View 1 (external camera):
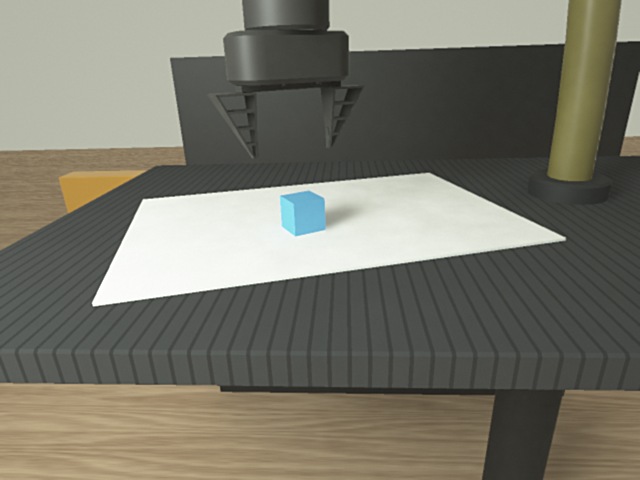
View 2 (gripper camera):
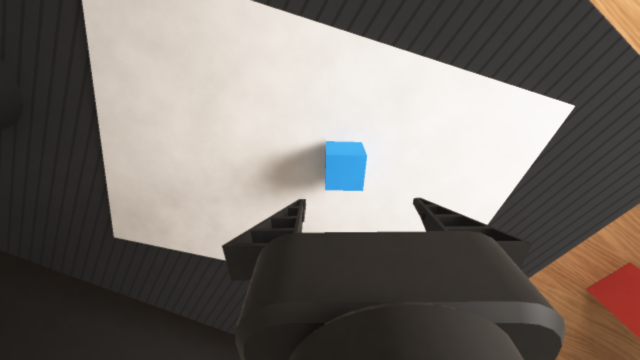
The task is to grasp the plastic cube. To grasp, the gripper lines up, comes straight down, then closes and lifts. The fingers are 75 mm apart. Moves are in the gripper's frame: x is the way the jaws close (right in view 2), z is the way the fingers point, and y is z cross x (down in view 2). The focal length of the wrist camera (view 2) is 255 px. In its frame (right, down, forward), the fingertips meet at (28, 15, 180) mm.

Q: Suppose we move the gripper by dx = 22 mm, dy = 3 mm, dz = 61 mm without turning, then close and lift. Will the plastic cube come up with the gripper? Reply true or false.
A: false

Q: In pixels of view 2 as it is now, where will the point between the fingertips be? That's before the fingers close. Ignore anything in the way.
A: (374, 167)

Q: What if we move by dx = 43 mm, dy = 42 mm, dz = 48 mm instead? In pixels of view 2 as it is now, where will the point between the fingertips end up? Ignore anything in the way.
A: (396, 210)

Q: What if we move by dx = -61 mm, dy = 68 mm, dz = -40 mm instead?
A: (274, 316)

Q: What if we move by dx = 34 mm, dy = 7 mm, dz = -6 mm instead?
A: (408, 213)

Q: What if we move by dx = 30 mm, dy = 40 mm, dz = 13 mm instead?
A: (391, 232)
